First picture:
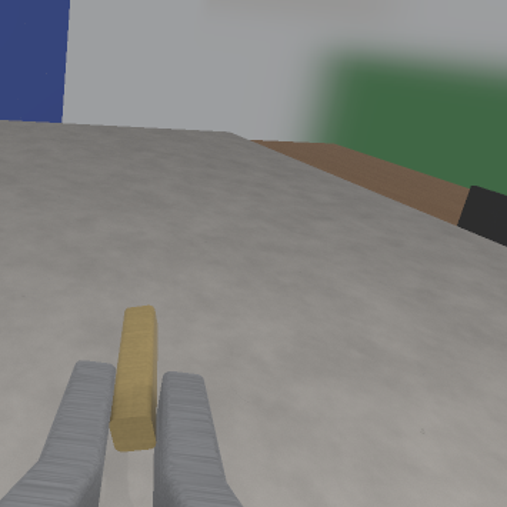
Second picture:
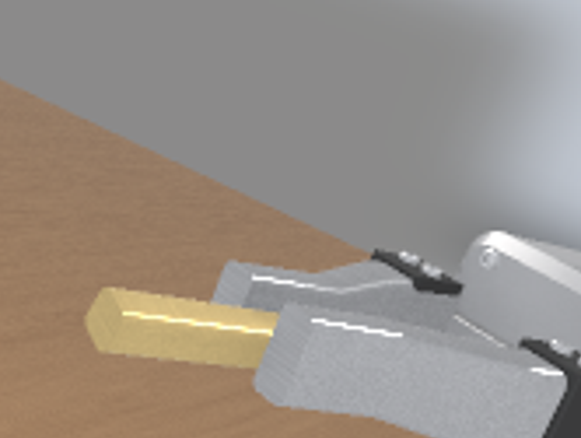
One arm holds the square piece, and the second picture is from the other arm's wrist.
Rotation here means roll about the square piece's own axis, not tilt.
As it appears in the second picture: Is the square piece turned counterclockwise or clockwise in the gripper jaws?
clockwise
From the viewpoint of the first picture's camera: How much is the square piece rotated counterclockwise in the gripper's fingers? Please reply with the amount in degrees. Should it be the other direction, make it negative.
16
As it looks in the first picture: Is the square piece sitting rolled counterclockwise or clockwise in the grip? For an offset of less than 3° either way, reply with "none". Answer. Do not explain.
counterclockwise
